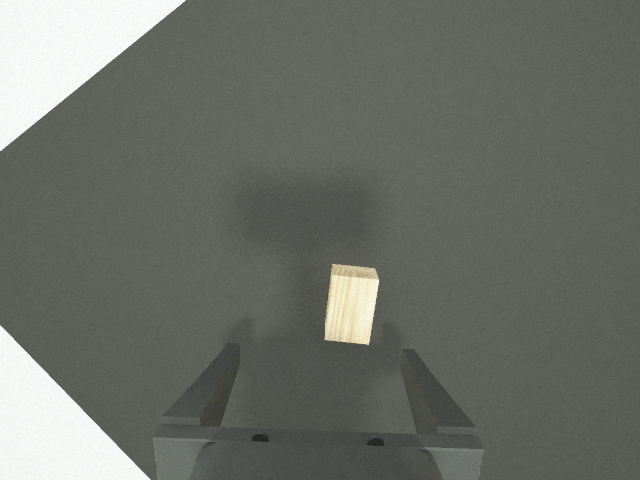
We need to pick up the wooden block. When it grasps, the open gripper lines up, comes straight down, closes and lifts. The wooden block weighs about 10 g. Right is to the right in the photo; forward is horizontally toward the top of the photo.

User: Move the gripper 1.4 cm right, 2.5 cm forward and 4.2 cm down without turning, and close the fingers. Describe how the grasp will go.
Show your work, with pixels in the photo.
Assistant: Open fingertips: [281, 269] and [416, 273]
Their height above the table: 1.1 cm
Way in: clear.
The fingers overlap it by 0.6 cm from their tips.
Width at the pads: 2.3 cm
Once gripped, the pads press on it head-on.
Weight: about 10 g
Center of mass: [350, 303], 1.8 cm horizontally from the middle of where it's gripped
The pads can hold that.
Answer: It's held firmly, and lifts cleanly.
